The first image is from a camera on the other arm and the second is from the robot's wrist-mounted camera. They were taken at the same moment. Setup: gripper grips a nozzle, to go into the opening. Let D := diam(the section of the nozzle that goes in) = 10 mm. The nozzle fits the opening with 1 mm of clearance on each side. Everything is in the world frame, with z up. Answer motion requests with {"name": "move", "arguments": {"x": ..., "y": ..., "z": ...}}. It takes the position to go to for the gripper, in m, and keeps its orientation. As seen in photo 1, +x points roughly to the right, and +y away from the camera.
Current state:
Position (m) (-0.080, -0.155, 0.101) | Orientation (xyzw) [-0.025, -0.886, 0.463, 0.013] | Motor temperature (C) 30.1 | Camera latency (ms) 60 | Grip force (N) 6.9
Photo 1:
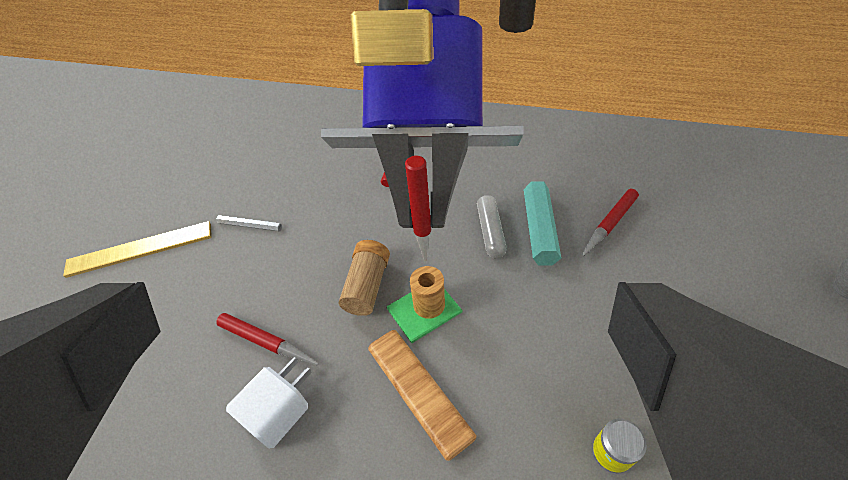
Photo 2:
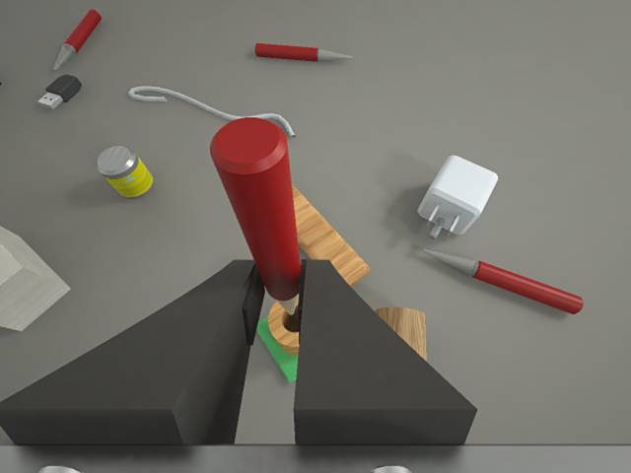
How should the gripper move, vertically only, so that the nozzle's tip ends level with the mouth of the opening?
{"name": "move", "arguments": {"x": -0.080, "y": -0.155, "z": 0.081}}
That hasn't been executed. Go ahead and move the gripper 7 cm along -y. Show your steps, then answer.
Now at (-0.080, -0.155, 0.101)
Move by (0.000, -0.070, 0.000)
x: -0.080 + 0.000 = -0.080
y: -0.155 - 0.070 = -0.225
z: 0.101 + 0.000 = 0.101
=> {"name": "move", "arguments": {"x": -0.080, "y": -0.225, "z": 0.101}}
